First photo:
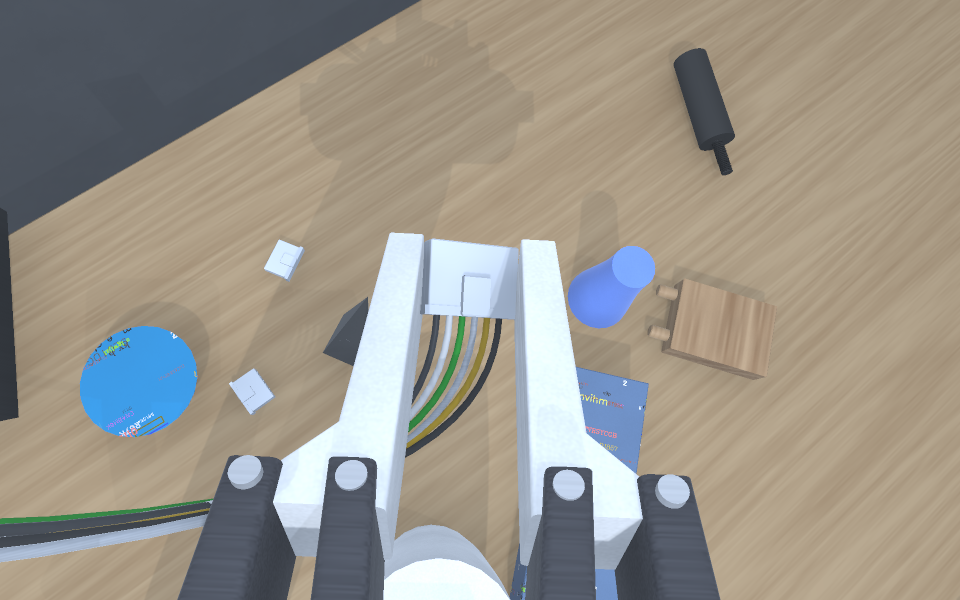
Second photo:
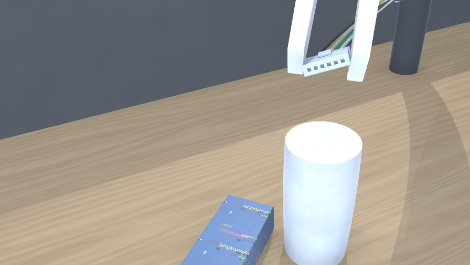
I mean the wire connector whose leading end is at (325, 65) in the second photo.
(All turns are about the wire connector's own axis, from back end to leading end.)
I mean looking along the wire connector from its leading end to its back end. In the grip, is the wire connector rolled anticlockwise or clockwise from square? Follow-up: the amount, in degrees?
22° anticlockwise
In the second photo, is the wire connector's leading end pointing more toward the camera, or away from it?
toward
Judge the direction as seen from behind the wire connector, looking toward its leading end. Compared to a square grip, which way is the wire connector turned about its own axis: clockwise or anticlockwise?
clockwise
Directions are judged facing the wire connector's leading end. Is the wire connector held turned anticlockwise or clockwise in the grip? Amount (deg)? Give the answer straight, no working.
22° anticlockwise
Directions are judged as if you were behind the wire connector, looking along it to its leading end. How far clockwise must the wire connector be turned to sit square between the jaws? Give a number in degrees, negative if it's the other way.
-22
